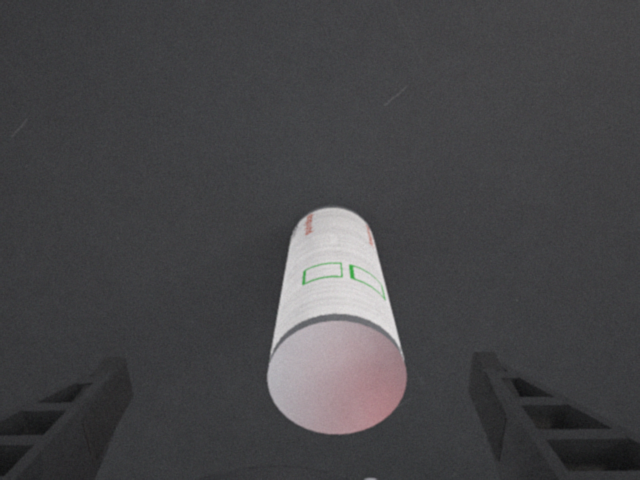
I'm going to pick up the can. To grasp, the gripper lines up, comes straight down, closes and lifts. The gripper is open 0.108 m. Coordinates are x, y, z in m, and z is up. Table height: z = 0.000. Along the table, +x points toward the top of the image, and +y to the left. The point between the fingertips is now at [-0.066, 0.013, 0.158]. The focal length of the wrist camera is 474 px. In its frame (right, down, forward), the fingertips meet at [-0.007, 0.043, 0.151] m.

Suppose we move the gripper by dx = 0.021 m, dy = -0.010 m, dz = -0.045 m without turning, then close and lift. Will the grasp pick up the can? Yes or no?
No

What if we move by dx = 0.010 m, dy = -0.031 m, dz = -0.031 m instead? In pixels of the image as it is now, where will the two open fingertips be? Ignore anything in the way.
[241, 301] and [533, 296]

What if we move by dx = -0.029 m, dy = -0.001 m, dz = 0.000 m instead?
[145, 446] and [461, 443]

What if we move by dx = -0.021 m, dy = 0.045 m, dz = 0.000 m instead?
[7, 426] and [327, 422]

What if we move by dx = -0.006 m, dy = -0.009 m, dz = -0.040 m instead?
[193, 324] and [462, 320]
